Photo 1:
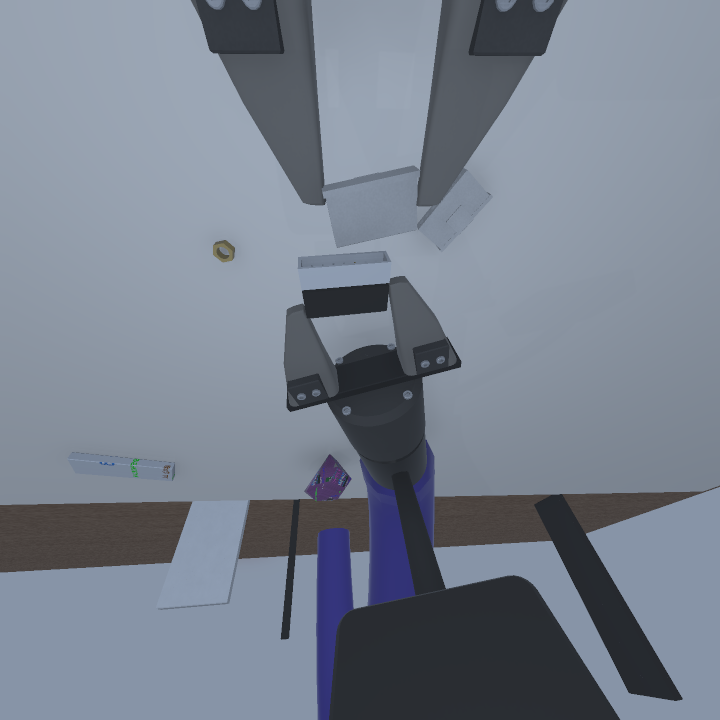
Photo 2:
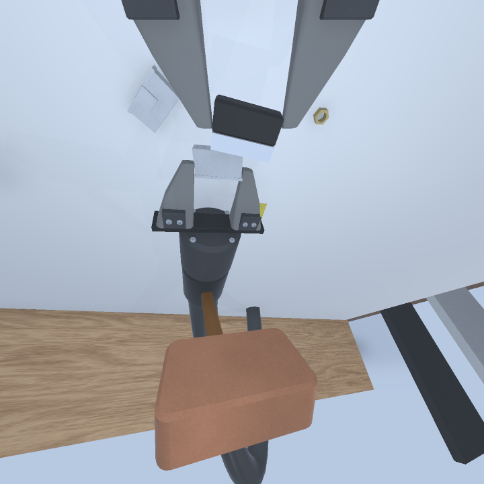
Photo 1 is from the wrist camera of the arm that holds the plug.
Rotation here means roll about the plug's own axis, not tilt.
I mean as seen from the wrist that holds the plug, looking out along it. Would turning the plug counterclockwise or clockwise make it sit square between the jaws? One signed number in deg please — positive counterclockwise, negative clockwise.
-11
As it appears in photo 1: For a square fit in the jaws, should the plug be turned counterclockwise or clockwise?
Clockwise
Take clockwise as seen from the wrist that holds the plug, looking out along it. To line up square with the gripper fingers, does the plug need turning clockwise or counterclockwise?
Clockwise
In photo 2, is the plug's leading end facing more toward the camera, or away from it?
Toward
